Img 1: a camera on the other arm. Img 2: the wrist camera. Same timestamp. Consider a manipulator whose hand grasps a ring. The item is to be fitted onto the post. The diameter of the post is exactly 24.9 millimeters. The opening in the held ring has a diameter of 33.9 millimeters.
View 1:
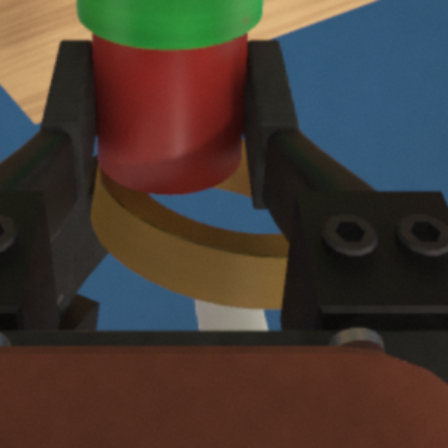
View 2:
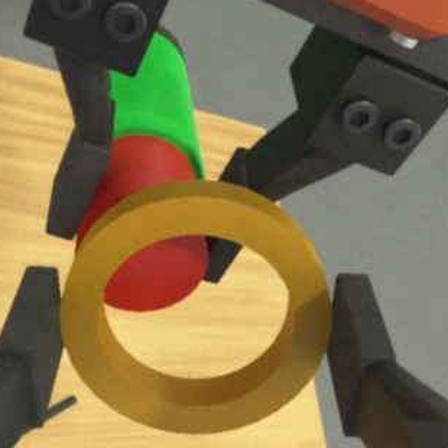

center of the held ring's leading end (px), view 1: [229, 183]
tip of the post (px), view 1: [169, 151]
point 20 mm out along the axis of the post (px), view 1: [169, 243]
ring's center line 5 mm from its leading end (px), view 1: [223, 209]
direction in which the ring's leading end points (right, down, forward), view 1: [0.17, -0.95, -0.26]
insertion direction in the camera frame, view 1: [0.00, -0.90, -0.43]
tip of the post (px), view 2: [141, 261]
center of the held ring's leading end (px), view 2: [195, 301]
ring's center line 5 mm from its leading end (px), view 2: [195, 314]
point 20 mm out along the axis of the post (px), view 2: [144, 335]
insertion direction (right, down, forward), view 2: [-0.07, -0.64, 0.76]
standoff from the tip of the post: 7 mm
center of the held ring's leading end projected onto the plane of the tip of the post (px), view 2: [192, 278]
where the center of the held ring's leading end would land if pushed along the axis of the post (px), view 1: [230, 151]

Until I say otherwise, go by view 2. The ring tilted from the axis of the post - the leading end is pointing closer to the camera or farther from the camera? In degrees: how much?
farther, 13.4°

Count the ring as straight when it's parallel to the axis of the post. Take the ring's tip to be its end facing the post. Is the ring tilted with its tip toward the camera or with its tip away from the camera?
It's tilted 13.4° with its tip away from the camera.

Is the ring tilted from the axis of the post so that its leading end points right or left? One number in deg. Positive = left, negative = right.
-4.4

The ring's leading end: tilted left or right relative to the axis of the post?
right

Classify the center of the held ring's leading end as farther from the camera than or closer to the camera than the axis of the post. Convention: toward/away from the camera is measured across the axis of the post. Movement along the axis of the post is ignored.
farther

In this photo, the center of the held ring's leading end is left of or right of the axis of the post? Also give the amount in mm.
right, 9 mm

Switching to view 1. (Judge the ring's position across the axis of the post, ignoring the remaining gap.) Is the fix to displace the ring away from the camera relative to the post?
No

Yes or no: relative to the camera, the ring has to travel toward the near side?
Yes

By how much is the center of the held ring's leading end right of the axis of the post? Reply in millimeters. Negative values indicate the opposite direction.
+11
